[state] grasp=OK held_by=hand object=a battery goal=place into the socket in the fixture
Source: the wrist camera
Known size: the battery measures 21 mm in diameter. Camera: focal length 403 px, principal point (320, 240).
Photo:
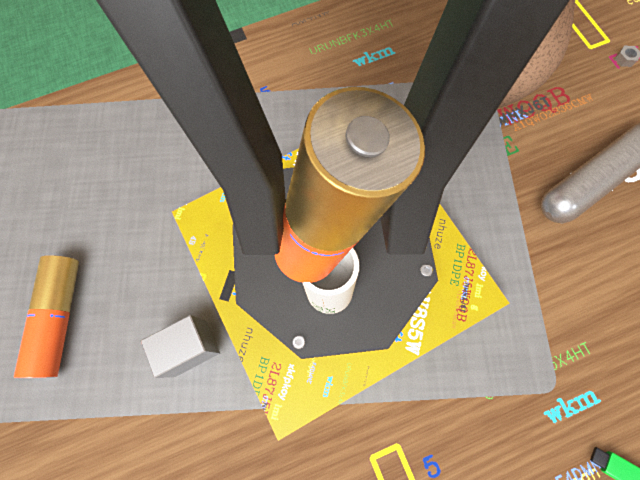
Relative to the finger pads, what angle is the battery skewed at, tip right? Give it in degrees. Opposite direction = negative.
-12
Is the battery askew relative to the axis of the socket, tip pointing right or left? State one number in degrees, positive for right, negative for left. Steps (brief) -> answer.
Tip at (306, 251)
50 mm back along its center line: (339, 188)
If it were straight, that would be at (291, 185)
The difference has a component of 48.6 px right
At about 4.71 px/mm, that's 48.6 / 4.71 = 10.3 mm
Its top leans asin(10.3 / 50) = 12° that way, so its tip points left
=> -12
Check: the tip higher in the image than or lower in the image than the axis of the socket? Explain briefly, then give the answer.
Tip at (306, 251), socket at (328, 265)
Gap along the axis ≈ 39.1 mm
Pushed straight in, it lands at (312, 277)
Its miss has a component of 12.3 px down in the image
Scale that way ≈ 2.3 px/mm
Offset = 12.3 / 2.3 = 5.3 mm
=> lower
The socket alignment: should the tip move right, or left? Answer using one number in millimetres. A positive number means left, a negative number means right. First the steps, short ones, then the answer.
Tip at (306, 251), socket at (328, 265)
Gap along the axis ≈ 39.1 mm
Pushed straight in, it lands at (312, 277)
Its miss has a component of 16.6 px left
Scale that way ≈ 2.36 px/mm
Offset = 16.6 / 2.36 = 7.0 mm
=> -7.0
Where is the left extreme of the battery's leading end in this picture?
(274, 250)
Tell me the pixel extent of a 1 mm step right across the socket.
2.4
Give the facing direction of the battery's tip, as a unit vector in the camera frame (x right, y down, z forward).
[-0.18, 0.30, 0.94]
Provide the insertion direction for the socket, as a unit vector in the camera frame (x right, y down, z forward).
[0.03, 0.31, 0.95]
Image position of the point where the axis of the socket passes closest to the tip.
(327, 236)
